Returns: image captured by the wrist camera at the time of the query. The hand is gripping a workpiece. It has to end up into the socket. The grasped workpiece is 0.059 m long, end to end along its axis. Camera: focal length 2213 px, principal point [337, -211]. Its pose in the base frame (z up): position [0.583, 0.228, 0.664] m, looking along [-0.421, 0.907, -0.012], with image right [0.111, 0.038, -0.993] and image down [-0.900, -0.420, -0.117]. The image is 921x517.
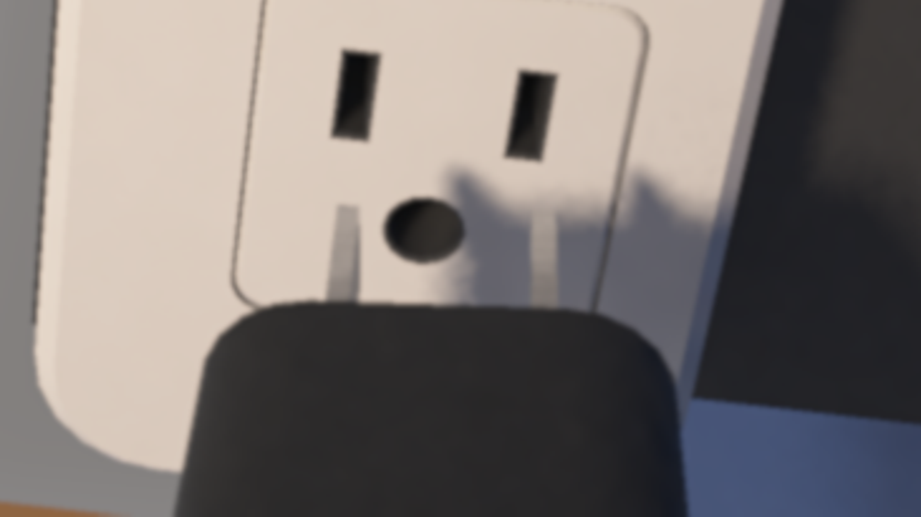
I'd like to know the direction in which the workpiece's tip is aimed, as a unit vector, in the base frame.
[0.00, 1.00, -0.04]

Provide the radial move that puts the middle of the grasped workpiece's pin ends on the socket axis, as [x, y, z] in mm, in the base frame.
[0.6, 0.0, 0.8]

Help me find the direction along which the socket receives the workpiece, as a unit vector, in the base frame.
[0.00, 1.00, 0.00]

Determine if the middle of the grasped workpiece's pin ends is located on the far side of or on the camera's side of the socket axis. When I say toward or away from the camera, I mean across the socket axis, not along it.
Far side

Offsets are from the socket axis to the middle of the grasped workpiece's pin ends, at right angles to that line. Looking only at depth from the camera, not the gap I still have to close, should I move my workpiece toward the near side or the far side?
Toward the near side.

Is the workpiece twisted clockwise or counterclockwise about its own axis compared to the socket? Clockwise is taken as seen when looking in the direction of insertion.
Counterclockwise

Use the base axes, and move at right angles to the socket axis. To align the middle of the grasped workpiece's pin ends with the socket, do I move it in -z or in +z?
+z

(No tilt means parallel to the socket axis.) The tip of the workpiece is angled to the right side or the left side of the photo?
It is angled to the right side.
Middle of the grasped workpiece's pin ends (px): [445, 307]
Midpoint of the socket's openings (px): [433, 164]
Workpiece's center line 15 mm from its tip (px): [438, 463]
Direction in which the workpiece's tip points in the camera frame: [0.07, -0.42, 0.91]
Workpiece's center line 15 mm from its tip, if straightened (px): [447, 463]
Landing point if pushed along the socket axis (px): [444, 172]
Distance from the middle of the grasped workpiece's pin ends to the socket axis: 1 mm
